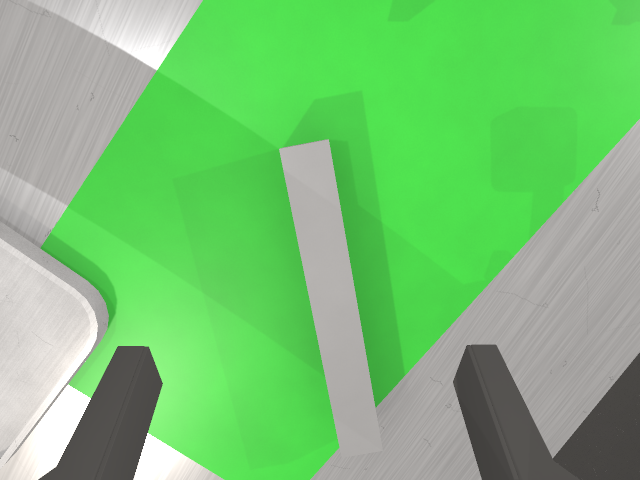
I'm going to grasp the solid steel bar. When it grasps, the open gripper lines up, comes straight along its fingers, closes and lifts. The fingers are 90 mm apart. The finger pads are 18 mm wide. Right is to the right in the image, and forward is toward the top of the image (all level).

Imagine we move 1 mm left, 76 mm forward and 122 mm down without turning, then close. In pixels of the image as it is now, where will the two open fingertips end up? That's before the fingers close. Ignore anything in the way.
(222, 117) and (390, 119)

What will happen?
It slips out as the fingers close.

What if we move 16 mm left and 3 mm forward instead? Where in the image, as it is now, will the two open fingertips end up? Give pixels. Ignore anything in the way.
(99, 357) and (406, 355)

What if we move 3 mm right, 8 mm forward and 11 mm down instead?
(177, 325) and (460, 324)
